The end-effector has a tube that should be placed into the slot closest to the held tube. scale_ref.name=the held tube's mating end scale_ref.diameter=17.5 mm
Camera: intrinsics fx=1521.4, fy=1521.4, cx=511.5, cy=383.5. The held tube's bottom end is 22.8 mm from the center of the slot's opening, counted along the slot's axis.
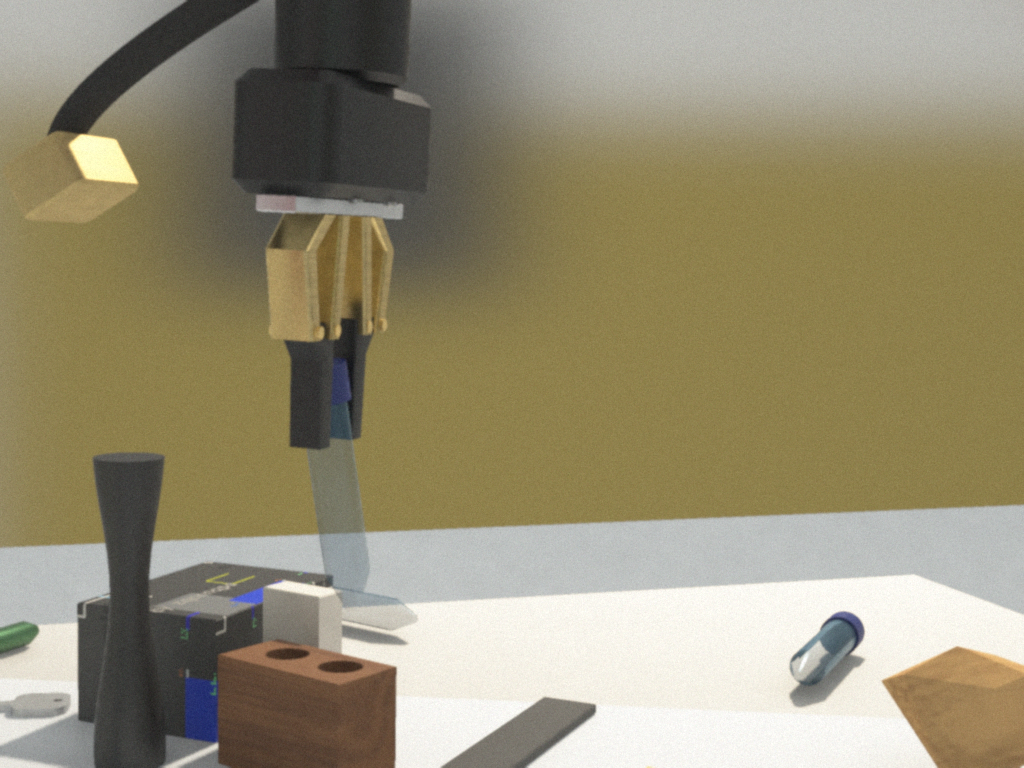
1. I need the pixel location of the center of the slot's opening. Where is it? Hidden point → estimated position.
(340, 666)
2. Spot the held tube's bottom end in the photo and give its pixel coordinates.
(353, 610)
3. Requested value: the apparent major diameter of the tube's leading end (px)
11
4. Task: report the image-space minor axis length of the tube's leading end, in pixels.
4
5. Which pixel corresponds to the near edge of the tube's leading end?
(353, 612)
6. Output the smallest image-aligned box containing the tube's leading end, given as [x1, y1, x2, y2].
[347, 608, 358, 612]
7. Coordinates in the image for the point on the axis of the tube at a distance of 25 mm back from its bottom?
(344, 549)
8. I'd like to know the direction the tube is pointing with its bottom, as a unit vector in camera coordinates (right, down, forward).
[0.11, 0.97, 0.19]
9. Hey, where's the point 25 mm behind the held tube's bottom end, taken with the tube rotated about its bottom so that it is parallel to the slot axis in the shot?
(353, 547)
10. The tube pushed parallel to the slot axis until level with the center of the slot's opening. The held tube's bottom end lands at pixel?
(352, 668)
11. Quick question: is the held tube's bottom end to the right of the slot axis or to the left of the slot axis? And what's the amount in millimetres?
4.8 mm right
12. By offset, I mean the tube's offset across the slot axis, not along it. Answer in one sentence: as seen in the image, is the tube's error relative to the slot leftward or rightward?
Its error is rightward.
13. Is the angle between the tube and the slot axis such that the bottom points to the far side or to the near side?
Far side
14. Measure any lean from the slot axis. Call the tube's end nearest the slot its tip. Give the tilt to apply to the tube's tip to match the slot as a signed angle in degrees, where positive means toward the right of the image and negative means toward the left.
-8°
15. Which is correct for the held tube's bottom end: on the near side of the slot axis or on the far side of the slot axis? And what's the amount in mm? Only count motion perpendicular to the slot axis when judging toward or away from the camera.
2.1 mm to the near side
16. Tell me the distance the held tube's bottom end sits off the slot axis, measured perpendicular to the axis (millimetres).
5.2
